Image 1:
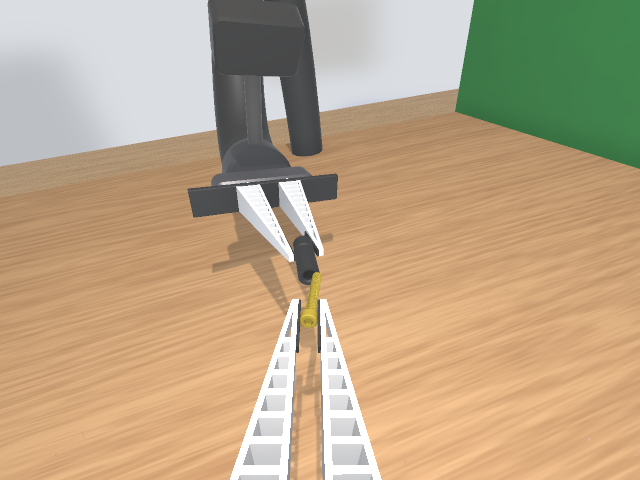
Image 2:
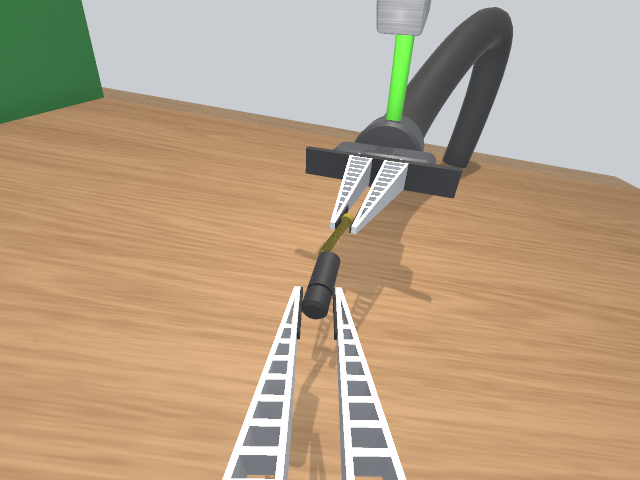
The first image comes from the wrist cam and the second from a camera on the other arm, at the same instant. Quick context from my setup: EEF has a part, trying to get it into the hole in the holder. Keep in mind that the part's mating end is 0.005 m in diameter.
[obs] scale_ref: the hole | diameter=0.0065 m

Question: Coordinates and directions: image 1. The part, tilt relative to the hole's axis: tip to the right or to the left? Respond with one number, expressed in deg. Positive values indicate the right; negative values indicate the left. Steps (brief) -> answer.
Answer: Tip at [317, 275]
30 mm back along its center line: [309, 313]
If it were straight, that would be at [327, 316]
The difference has a component of 16.1 px to the left
At about 2.24 px/mm, that's 16.1 / 2.24 = 7.2 mm
Its rear end leans asin(7.2 / 30) = 14° that way, so its tip points to the right
=> 14

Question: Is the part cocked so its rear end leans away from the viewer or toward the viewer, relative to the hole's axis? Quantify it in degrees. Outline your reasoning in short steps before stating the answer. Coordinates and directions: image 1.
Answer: Tip at [317, 275]
30 mm back along its center line: [309, 313]
If it were straight, that would be at [327, 316]
The difference has a component of 5.4 px toward the viewer
At about 1.6 px/mm, that's 5.4 / 1.6 = 3.4 mm
Its rear end leans asin(3.4 / 30) = 7° that way, so its tip points away from the viewer
=> toward, 7°

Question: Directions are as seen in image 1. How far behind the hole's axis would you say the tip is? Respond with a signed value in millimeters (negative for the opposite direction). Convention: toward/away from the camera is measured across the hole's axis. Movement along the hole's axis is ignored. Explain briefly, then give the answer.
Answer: Image 1: tip at [317, 275], hole at [309, 276]
Image 2: tip at [322, 254], hole at [329, 260]
Let g be the gap along the axis, d the offset away from image 1's camera, and s the offset to the right in image 1
s ≈ 4.2 mm
In image 1 it looks 0.7 mm out along the axis: 0.62 g + 0.78 d - 0.02 s = 0.7
In image 2 it looks 1.9 mm out along the axis: 0.67 g - 0.75 d = 1.9
Solving: g = 2.1 mm, d = -0.7 mm
=> -0.7
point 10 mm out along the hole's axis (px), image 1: [311, 288]
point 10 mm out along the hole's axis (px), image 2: [332, 248]
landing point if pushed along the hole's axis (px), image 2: [321, 256]
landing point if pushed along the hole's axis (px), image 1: [316, 273]

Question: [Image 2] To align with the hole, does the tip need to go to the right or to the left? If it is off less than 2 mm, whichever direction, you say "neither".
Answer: right

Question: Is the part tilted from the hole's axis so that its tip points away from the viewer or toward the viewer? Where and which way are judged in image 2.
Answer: away

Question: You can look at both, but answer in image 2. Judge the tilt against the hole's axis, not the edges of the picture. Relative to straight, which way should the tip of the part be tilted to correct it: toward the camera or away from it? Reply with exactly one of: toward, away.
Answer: toward
